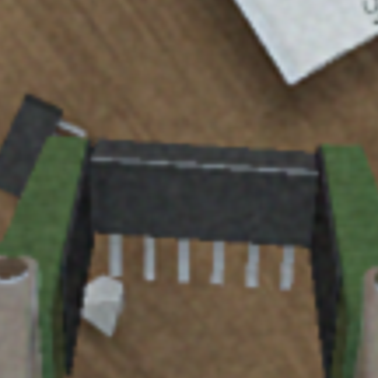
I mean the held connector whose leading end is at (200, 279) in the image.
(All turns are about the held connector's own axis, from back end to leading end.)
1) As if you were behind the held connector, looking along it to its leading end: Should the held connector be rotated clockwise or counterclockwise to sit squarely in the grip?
Counterclockwise
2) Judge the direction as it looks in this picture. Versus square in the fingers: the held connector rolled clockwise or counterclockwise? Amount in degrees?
4° clockwise
